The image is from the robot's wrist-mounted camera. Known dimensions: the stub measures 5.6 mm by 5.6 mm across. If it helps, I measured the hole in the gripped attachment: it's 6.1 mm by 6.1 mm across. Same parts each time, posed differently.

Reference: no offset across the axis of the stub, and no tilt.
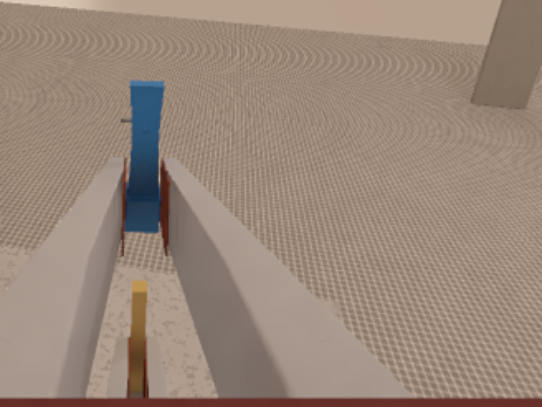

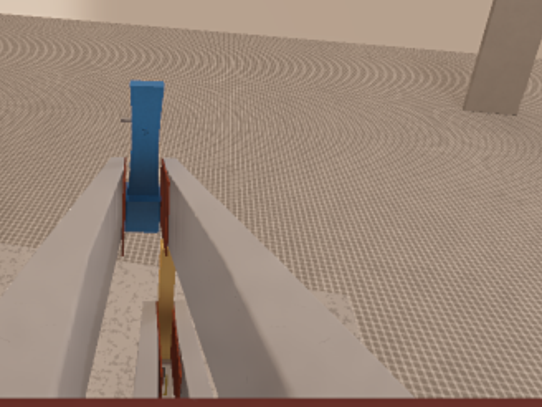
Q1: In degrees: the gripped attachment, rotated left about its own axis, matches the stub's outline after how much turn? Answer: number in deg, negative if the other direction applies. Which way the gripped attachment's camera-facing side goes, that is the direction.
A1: -1
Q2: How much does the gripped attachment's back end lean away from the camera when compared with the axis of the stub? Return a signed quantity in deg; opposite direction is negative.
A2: -2
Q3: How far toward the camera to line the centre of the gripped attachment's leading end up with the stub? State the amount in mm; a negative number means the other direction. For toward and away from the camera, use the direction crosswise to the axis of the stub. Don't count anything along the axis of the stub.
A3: -1.8

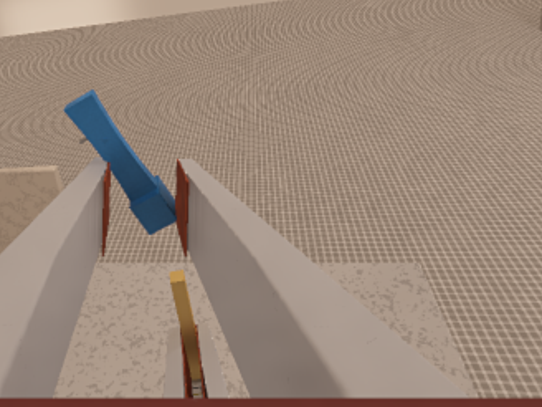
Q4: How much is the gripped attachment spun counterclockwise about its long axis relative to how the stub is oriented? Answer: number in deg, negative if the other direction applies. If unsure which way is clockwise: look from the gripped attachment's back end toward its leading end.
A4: 1
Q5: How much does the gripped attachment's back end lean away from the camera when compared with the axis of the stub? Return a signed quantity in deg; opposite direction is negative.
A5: 3
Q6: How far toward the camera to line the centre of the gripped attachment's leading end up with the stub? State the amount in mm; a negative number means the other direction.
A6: -5.6

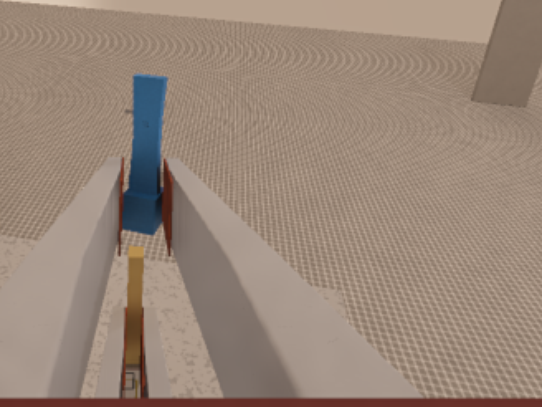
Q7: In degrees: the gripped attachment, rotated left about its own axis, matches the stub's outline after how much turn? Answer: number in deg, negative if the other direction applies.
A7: -20
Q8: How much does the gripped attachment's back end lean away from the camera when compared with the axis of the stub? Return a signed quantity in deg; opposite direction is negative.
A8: 11
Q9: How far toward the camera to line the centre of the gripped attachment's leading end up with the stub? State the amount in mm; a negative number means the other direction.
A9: -0.9

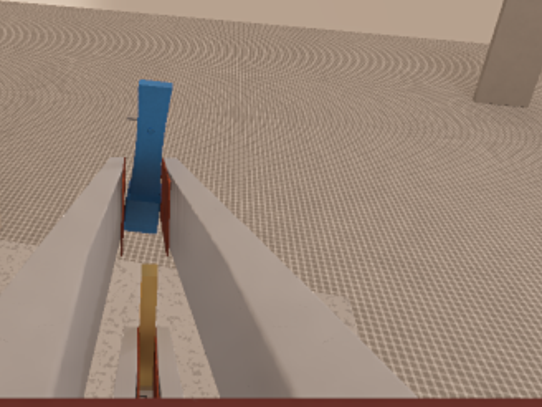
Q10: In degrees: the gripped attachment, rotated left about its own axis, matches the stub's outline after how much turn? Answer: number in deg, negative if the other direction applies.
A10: -5
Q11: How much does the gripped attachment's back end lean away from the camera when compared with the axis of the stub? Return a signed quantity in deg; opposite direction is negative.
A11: 0
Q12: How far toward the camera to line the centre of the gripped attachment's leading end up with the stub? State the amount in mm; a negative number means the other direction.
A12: 10.5
